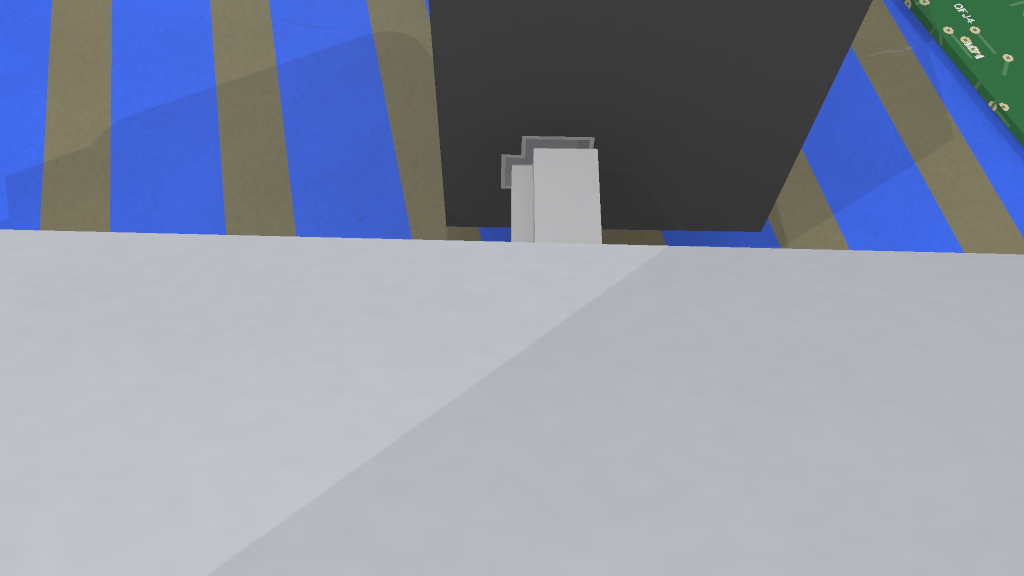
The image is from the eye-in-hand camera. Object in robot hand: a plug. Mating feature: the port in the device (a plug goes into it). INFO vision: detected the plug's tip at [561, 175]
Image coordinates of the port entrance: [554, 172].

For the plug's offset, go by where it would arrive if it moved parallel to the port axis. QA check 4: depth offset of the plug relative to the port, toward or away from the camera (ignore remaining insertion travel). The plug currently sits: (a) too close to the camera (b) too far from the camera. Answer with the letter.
a

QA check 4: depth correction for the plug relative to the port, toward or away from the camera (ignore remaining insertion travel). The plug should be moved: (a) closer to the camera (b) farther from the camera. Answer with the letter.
b

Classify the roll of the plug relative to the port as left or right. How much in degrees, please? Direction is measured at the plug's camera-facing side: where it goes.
0°

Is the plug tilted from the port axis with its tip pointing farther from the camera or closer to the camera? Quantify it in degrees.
Closer, 6°

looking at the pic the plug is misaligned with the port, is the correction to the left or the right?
to the left

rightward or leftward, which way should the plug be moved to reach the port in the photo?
leftward
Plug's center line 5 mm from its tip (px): [562, 216]
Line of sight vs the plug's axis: 59°
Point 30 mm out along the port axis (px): [559, 418]
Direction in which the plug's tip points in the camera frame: [0.00, -0.92, 0.40]
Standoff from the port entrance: 3.3 mm
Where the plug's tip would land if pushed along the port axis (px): [561, 151]
